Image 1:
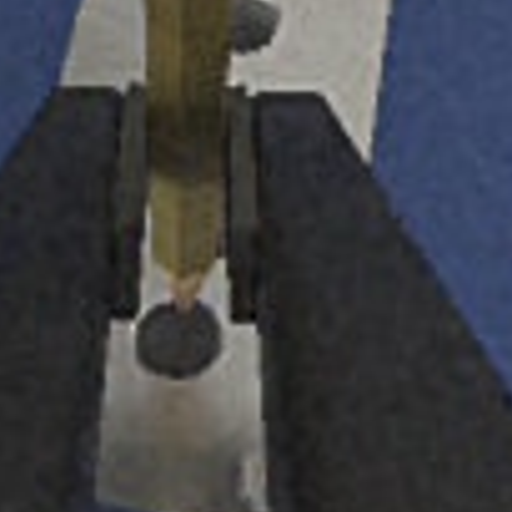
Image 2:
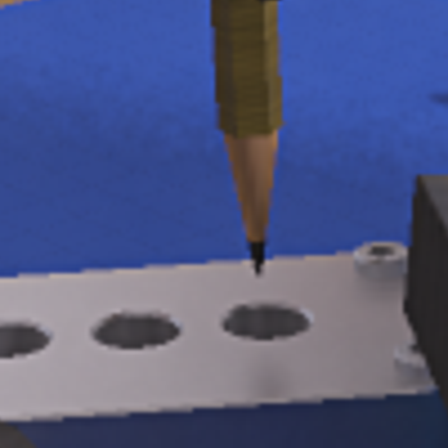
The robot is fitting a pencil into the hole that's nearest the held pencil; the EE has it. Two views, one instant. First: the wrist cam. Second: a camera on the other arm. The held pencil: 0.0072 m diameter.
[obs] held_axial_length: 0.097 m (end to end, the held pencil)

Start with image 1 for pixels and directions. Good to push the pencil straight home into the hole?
Yes. It's lined up and straight, so guide it straight in.
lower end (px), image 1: (184, 316)
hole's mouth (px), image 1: (176, 337)
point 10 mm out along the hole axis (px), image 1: (176, 302)
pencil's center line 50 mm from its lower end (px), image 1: (188, 69)
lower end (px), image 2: (258, 274)
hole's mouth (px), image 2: (266, 320)
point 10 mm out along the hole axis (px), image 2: (262, 235)
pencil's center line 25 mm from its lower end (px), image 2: (246, 57)
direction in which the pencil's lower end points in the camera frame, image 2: [0.08, 0.97, 0.24]
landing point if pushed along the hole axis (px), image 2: (260, 318)
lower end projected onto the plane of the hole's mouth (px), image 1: (183, 334)
